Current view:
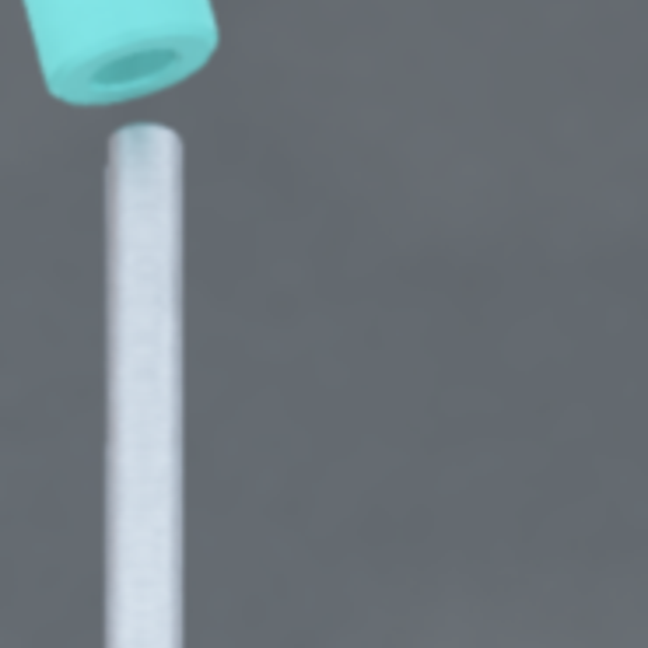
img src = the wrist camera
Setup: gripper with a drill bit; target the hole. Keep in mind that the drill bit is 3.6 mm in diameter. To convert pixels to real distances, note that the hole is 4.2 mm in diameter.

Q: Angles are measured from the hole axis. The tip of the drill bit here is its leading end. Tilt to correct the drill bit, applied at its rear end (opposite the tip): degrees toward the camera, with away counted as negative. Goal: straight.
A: -11°
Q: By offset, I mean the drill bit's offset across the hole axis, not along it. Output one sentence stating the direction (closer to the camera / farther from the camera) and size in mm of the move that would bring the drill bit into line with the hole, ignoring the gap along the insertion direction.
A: Move it 3.2 mm closer to the camera.
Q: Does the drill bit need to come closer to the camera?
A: Yes.
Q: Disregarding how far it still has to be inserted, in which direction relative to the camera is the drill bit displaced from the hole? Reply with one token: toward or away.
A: away
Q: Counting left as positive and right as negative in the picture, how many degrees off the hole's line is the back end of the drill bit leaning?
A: 14°
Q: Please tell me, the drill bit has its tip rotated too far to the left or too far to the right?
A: Too far to the right.
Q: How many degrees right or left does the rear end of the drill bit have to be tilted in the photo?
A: 14° right.
